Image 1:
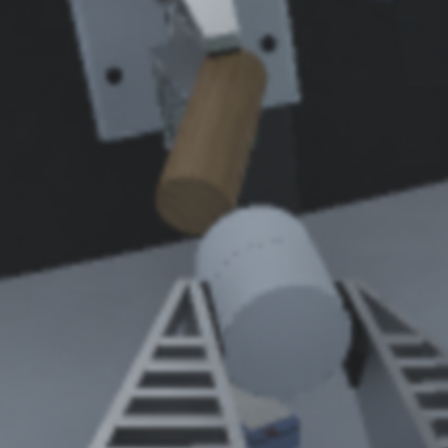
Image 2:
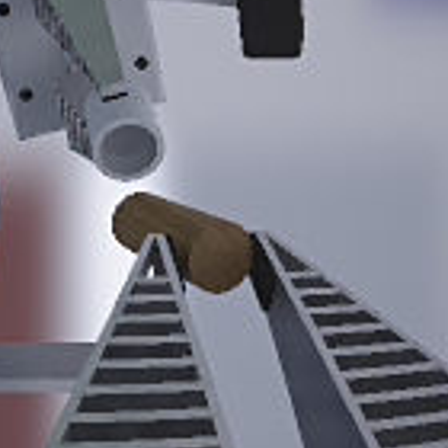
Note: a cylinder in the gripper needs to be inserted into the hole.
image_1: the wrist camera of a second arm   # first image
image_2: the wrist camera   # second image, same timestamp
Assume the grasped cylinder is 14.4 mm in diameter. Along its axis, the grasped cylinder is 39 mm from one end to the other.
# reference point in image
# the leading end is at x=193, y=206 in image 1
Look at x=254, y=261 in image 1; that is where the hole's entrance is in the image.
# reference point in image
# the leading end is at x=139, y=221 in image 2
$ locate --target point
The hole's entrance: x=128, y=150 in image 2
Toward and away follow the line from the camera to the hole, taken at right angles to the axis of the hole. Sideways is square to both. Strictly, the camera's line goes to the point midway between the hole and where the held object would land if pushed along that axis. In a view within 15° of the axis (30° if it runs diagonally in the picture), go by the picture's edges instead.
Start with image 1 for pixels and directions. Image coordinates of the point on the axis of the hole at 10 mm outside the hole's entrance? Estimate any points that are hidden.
x=242, y=232

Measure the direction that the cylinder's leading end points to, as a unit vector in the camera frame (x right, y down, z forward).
[-0.34, 0.66, -0.67]

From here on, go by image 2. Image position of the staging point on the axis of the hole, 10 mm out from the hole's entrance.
x=133, y=170

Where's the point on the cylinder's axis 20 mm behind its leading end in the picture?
x=177, y=238

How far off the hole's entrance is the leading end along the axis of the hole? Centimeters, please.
2.23 cm

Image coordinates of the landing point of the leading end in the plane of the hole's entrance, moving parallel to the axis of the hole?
x=127, y=172

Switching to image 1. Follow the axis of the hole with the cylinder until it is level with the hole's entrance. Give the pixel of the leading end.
x=213, y=268

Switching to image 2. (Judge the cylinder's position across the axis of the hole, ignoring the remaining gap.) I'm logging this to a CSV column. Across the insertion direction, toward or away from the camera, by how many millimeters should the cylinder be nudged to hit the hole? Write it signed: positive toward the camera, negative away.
6.5

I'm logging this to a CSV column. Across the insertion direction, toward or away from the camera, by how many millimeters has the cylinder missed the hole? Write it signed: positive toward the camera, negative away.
-6.5

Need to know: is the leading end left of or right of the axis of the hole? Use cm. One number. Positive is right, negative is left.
-0.15

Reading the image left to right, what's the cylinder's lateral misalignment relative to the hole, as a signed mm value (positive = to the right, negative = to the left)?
-1.5 mm

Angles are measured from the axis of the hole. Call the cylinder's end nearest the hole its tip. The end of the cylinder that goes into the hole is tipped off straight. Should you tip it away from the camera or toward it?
toward

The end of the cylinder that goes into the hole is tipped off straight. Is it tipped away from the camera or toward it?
away
